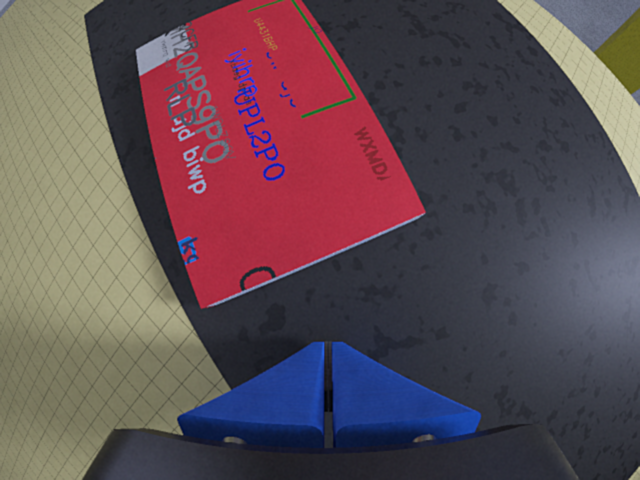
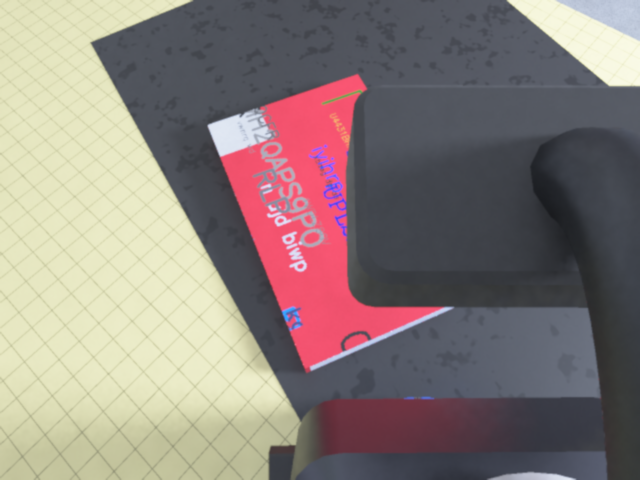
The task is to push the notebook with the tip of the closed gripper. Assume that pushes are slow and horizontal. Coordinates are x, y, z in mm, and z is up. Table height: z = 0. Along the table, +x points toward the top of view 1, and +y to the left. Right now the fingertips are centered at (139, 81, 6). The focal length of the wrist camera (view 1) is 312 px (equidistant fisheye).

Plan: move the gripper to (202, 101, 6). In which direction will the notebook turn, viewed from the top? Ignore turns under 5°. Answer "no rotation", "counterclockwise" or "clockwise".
no rotation

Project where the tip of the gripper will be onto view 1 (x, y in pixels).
(273, 179)

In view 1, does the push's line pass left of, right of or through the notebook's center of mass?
Through it
